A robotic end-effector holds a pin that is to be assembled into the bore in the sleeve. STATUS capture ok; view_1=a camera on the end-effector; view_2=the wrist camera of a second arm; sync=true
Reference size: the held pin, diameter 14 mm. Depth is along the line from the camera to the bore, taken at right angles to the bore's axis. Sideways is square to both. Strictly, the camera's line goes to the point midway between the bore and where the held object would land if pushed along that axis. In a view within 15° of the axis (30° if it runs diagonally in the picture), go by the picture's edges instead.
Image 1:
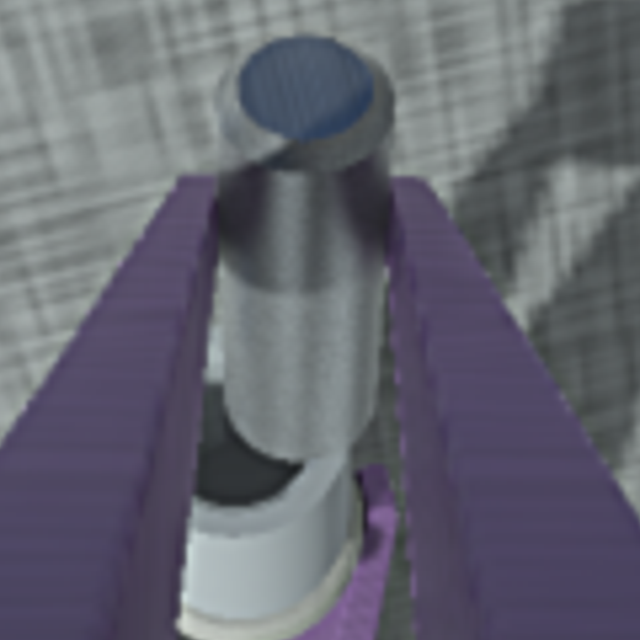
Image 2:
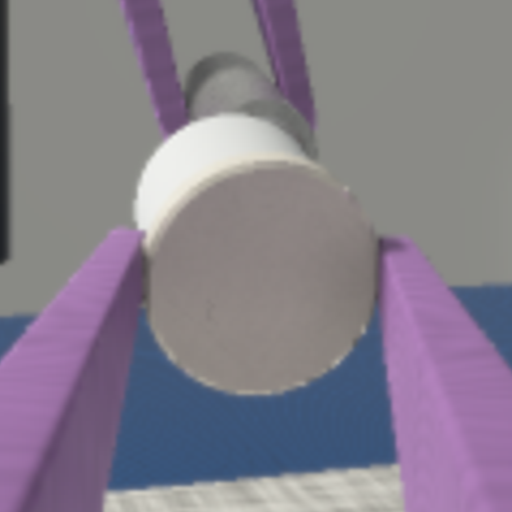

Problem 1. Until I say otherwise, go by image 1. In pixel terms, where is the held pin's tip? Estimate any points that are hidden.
x=300, y=401

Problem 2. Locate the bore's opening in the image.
x=236, y=426

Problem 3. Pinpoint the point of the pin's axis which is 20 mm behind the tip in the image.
x=302, y=272

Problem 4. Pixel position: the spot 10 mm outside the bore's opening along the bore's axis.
x=232, y=376

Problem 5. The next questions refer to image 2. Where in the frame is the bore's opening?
x=228, y=205

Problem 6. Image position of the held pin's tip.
x=264, y=158

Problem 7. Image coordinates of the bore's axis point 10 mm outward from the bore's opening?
x=215, y=179

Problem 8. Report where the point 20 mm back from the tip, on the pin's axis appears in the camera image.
x=243, y=127

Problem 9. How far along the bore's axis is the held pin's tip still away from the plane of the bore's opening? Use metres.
0.0084 m

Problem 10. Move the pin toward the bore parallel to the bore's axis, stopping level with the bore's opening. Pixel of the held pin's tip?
x=277, y=179

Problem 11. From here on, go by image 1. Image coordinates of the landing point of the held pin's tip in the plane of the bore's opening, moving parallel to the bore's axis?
x=301, y=442

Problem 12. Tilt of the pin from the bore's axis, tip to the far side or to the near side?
near side

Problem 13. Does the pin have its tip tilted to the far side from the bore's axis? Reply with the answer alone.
no

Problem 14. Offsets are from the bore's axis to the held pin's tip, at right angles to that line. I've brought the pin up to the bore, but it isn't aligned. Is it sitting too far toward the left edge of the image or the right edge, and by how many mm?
The right edge, 6.1 mm

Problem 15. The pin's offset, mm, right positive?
6.1 mm

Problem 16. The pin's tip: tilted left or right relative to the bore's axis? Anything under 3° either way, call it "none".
none

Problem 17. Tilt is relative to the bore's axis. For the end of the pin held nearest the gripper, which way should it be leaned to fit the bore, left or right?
left

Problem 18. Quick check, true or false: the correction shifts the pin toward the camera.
False

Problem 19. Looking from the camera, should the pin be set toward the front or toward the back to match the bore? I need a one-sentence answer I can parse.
It should be set toward the back.
